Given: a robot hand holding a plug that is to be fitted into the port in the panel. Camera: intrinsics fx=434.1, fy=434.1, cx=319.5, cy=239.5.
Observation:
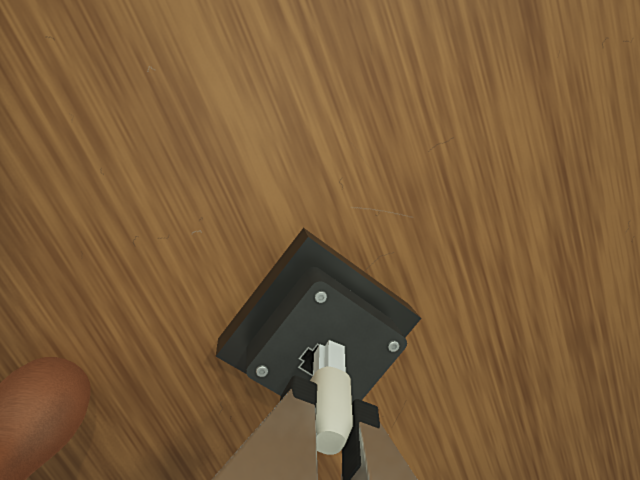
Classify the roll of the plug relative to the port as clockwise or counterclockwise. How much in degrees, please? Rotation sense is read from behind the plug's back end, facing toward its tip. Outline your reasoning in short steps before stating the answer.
Across its tip, its midline runs from [319, 349] to [340, 357]
Matched to the port, that would run from [321, 347] to [338, 359]
So it's rolled about 14° counterclockwise
Answer: 14 degrees counterclockwise
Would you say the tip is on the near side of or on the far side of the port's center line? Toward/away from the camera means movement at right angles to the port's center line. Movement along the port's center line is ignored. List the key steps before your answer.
Tip at [329, 353], port at [315, 360]
Gap along the axis ≈ 8.4 mm
Pushed straight in, it lands at [326, 342]
Its miss has a component of 12.9 px to the near side
Scale that way ≈ 2.18 px/mm
Offset = 12.9 / 2.18 = 5.9 mm
Answer: Near side
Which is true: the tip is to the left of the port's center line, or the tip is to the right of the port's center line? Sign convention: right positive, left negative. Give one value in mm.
6.3
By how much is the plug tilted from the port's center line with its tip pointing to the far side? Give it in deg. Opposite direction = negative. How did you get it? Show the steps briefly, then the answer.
Tip at [329, 353]
30 mm back along its center line: [329, 415]
If it were straight, that would be at [347, 401]
The difference has a component of 9.5 px to the far side
At about 2.62 px/mm, that's 9.5 / 2.62 = 3.6 mm
Its back end leans asin(3.6 / 30) = 7° that way, so its tip points to the near side
Answer: -7
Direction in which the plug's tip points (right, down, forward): [0.03, -0.43, 0.90]
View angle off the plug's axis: 40 degrees
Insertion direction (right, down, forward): [-0.16, -0.26, 0.95]
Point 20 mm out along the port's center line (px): [323, 389]
